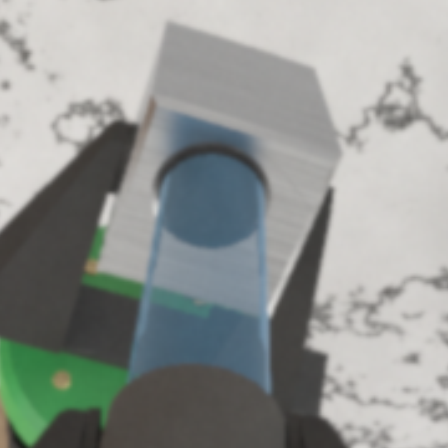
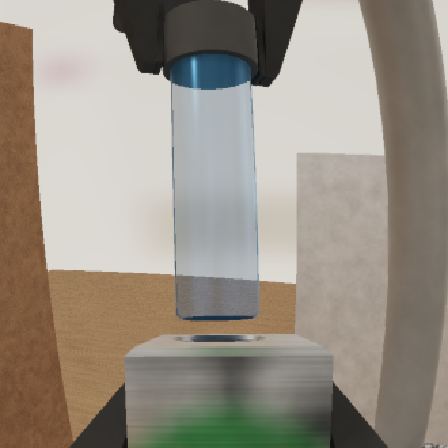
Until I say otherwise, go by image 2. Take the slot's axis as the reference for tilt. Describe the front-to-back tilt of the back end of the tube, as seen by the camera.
Leaning toward the camera
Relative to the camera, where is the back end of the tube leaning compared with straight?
Toward the camera
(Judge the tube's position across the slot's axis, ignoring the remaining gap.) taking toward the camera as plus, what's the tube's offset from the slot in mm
-2 mm
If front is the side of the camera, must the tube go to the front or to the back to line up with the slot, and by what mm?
To the front, 2 mm.
